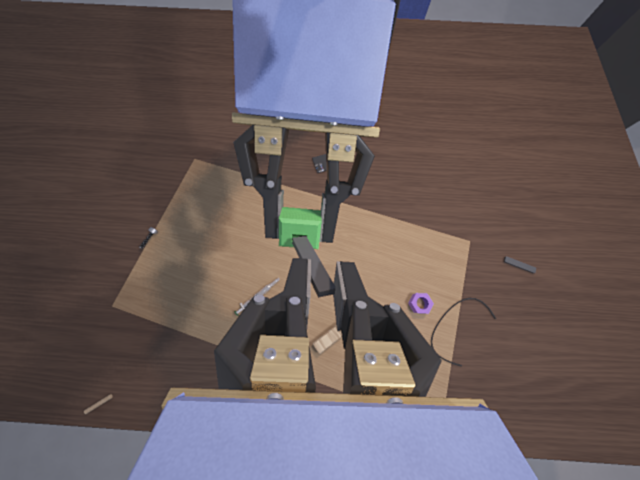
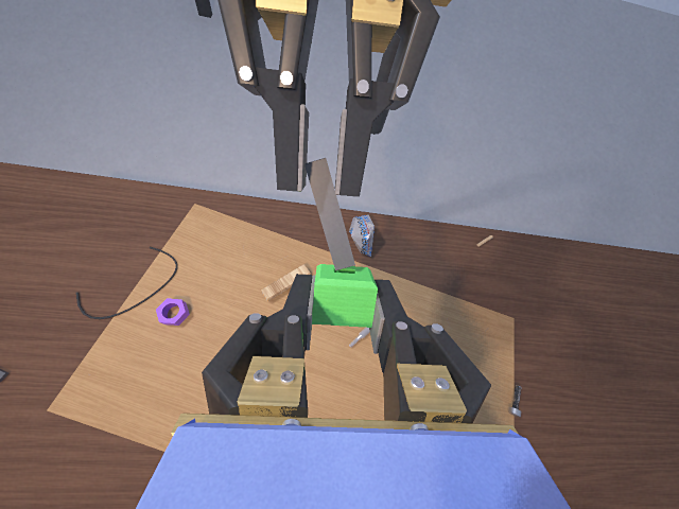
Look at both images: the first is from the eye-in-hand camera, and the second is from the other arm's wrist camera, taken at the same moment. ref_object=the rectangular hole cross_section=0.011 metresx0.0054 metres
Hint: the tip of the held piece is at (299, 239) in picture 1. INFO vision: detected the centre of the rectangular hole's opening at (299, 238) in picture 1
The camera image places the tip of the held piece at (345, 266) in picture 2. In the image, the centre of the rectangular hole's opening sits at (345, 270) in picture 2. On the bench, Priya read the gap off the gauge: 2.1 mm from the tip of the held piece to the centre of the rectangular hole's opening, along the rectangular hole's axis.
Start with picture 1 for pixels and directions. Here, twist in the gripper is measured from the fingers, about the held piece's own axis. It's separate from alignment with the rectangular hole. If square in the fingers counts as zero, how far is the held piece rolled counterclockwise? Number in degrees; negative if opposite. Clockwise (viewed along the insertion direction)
-1
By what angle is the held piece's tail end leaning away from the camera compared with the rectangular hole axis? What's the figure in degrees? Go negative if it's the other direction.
5
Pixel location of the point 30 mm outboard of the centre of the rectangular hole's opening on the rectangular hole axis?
(296, 260)
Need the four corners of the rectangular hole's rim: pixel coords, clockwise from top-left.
(292, 234), (307, 235), (306, 242), (291, 240)
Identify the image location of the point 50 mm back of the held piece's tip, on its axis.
(324, 287)
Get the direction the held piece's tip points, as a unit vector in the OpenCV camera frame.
[-0.35, -0.56, 0.75]
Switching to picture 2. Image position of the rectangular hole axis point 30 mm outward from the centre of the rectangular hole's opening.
(350, 214)
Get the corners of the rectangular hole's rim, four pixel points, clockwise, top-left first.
(334, 268), (354, 269), (355, 273), (334, 272)
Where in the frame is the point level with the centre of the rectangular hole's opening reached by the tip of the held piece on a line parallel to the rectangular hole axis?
(344, 270)
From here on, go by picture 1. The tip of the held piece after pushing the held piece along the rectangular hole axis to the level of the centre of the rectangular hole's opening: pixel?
(299, 238)
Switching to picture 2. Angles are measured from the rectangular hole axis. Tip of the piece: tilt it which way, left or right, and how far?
21° to the left
